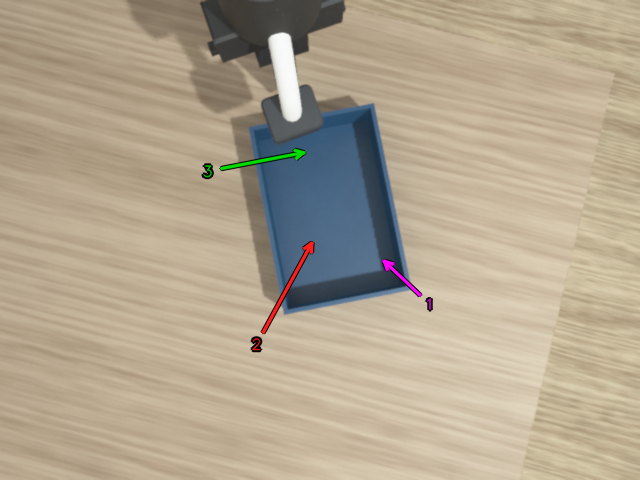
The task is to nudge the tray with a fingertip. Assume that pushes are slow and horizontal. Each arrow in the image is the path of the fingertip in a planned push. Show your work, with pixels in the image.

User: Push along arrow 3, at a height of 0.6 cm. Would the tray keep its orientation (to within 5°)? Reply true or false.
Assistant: Center of mass: (328, 211)
Path: (221, 168) to (303, 152)
Looking along the push, its line passes 6.3 cm left of the center of mass.
Pushing on the left turns it clockwise.
Answer: false
